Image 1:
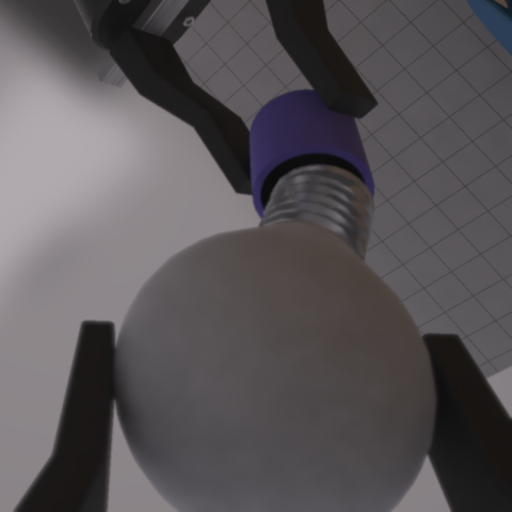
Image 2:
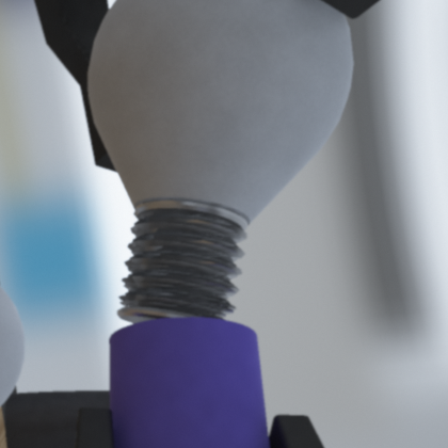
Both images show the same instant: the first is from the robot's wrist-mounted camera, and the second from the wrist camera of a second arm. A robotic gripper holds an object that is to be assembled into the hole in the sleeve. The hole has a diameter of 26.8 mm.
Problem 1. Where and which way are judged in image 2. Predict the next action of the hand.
Tilt the object's rear end 12 degrees left and 12 degrees away from the camera, pivoting on its leading end. Move the object 1.8 mm right and 1.7 mm toward the camera. Then slide it straight in.
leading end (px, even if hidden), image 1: (323, 203)
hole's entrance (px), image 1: (311, 194)
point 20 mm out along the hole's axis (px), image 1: (320, 244)
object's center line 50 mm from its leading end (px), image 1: (276, 341)
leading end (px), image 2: (172, 327)
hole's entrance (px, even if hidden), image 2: (181, 340)
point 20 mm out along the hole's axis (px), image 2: (176, 256)
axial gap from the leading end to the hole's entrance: 3.6 mm
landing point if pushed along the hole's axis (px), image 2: (172, 342)
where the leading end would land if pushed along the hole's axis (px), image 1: (321, 195)
